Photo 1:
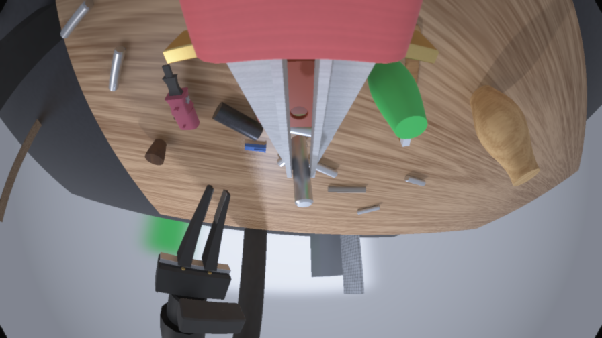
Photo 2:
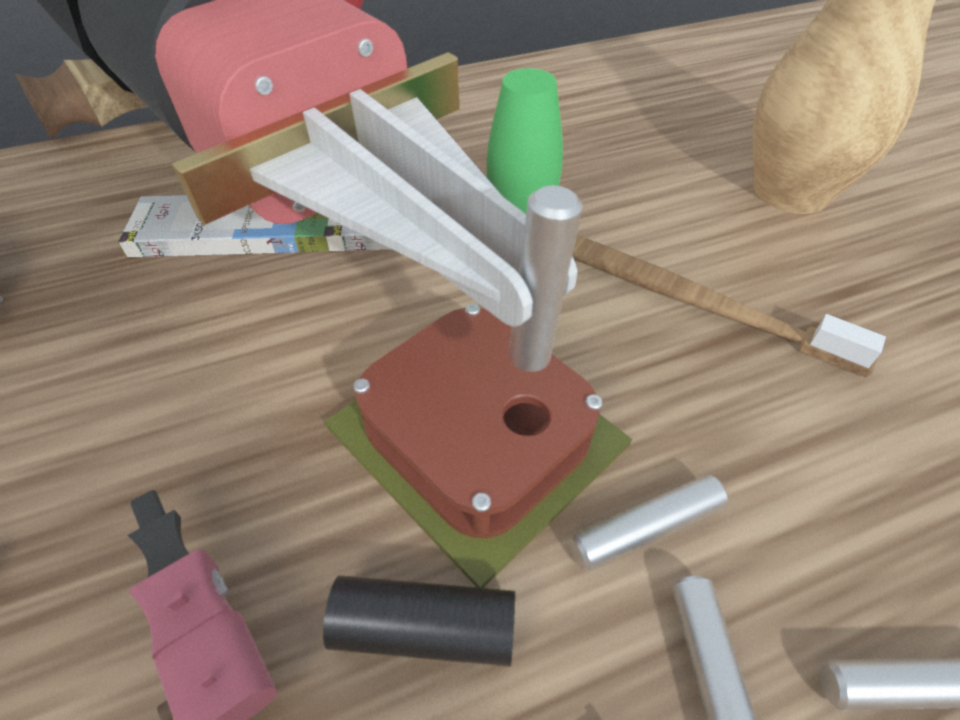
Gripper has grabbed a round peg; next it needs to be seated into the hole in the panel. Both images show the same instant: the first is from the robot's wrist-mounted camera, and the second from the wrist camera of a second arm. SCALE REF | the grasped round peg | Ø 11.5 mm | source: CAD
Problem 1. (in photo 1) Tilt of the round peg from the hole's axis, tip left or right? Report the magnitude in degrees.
left, 4°
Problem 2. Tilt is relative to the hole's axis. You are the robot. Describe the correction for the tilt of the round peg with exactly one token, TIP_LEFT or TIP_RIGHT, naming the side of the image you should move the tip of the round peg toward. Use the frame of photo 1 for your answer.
TIP_RIGHT
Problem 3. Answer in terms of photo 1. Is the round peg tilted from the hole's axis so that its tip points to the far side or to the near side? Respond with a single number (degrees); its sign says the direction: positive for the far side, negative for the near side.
0
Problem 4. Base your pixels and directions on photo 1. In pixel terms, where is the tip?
(298, 139)
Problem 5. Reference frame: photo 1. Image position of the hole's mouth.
(299, 113)
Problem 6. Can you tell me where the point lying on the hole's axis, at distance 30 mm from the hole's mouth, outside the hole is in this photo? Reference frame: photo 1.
(299, 141)
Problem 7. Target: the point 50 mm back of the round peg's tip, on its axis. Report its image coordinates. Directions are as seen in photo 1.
(304, 202)
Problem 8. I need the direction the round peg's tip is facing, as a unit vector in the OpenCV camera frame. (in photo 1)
[-0.08, -0.86, 0.51]
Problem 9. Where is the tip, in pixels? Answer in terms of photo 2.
(528, 358)
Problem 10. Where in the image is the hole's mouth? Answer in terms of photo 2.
(526, 414)
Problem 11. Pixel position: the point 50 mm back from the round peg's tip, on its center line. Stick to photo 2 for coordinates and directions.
(555, 201)
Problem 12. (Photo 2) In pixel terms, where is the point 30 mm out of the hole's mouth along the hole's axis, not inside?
(533, 352)
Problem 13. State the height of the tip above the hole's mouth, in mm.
28.0 mm
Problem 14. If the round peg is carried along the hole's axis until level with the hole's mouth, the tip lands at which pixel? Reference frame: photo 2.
(523, 415)
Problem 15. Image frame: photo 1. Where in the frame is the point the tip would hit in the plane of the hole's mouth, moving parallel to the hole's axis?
(297, 112)
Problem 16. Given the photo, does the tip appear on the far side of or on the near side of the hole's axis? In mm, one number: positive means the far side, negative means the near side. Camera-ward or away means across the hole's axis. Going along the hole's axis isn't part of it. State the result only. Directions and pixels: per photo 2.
-0.4
